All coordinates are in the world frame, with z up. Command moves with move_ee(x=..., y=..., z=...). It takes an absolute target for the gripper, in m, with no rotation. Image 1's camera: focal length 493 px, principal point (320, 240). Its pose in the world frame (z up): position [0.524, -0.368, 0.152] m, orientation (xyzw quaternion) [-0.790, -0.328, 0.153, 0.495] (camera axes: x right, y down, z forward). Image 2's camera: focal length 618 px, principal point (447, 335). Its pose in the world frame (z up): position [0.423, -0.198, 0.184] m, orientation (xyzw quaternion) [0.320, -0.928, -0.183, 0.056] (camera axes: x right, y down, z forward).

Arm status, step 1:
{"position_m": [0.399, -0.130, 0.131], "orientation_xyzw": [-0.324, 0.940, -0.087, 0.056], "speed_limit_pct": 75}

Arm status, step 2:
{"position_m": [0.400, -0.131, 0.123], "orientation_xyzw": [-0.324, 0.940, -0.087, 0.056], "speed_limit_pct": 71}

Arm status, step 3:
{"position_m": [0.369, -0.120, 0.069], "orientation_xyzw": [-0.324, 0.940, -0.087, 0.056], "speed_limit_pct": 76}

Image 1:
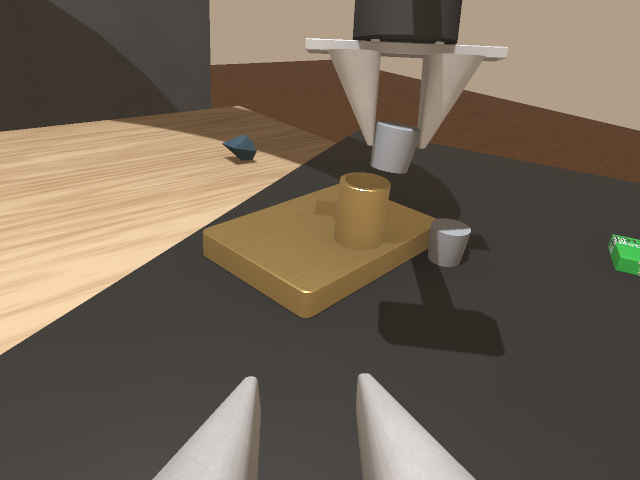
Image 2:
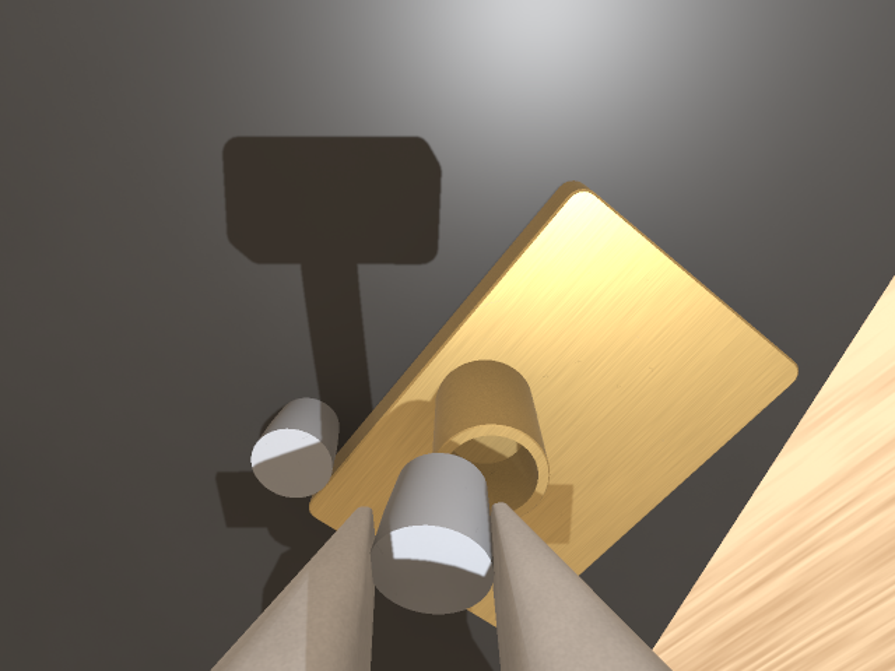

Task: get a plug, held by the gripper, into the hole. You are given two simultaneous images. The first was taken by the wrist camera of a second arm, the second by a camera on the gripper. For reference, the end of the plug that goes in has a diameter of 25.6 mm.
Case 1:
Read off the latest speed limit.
76%

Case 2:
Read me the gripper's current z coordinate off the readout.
0.069 m

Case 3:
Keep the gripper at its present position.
move_ee(x=0.369, y=-0.120, z=0.069)
